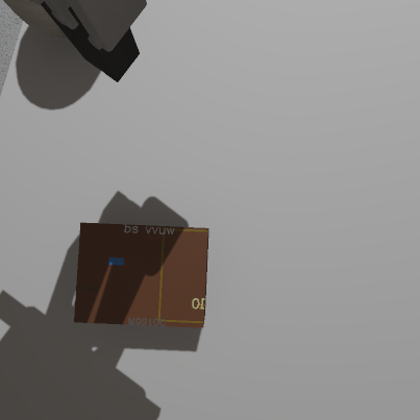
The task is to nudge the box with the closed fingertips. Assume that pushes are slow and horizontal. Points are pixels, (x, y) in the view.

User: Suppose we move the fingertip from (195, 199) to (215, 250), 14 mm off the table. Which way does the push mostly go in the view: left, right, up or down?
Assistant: down

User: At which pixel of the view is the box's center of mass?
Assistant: (146, 271)

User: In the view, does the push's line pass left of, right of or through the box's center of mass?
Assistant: Right of it

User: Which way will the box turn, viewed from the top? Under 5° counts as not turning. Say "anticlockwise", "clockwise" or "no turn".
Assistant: clockwise
